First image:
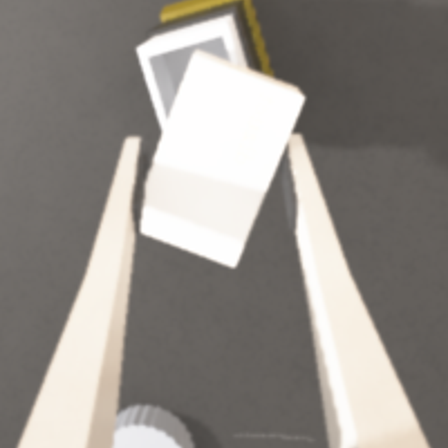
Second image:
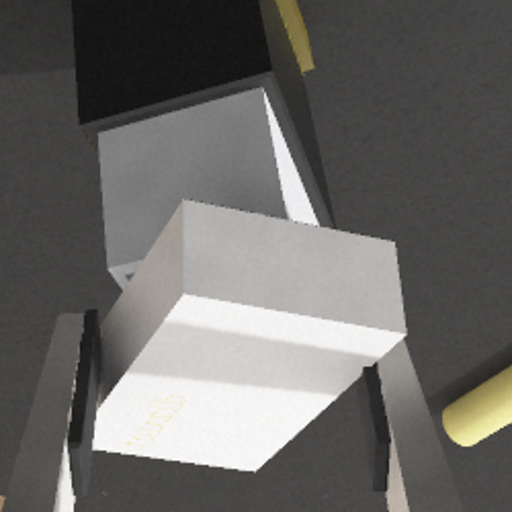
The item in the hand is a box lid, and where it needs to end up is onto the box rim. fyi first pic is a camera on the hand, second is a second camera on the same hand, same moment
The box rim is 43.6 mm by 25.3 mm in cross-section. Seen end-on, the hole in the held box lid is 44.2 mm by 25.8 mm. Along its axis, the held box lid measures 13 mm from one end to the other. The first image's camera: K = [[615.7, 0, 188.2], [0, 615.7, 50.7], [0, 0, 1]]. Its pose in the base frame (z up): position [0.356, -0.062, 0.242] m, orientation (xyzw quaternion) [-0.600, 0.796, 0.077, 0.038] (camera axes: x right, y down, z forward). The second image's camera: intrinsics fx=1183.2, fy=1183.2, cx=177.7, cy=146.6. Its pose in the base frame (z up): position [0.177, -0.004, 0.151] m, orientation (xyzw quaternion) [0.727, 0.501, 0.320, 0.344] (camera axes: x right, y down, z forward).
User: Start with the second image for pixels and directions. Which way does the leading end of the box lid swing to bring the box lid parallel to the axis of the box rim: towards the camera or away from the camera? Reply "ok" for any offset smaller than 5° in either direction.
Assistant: ok

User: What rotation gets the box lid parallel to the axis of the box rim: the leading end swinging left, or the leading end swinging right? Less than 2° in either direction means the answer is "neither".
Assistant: Left

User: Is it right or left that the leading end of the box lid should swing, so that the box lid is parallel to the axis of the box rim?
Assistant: Left

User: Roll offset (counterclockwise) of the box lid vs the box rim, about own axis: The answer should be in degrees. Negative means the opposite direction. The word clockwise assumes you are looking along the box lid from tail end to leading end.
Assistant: -37.5

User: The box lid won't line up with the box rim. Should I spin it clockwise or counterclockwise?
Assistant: Spin it 37.5° counterclockwise.

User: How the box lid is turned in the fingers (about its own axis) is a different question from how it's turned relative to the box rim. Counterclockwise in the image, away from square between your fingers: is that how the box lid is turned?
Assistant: No

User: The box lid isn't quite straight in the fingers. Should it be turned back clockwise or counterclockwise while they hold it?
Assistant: It should be turned back counterclockwise, 22.5 degrees.

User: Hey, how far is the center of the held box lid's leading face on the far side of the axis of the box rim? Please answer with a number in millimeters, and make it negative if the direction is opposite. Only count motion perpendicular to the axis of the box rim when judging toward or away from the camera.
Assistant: -9.7

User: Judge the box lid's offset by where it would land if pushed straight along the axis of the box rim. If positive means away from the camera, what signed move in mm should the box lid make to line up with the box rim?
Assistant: +9.7 mm

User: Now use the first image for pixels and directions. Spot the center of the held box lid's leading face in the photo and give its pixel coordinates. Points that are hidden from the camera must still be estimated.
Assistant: (214, 148)

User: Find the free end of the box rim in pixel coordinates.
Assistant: (204, 111)

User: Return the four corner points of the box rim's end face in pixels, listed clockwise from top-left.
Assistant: (137, 48), (226, 23), (270, 175), (183, 196)

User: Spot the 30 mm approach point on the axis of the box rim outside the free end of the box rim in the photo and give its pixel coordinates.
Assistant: (190, 144)

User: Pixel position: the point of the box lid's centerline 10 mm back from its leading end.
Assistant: (214, 159)

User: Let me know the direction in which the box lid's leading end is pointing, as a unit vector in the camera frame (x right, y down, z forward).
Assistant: [0.03, -0.12, 0.99]

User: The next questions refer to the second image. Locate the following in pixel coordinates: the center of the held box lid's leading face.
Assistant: (222, 305)

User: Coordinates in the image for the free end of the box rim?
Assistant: (239, 320)

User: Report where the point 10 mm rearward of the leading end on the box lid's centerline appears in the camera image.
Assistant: (223, 371)

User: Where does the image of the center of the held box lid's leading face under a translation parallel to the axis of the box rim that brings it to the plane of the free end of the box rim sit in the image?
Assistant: (219, 288)

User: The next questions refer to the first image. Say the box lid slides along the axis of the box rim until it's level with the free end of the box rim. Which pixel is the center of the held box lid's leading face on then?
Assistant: (215, 145)
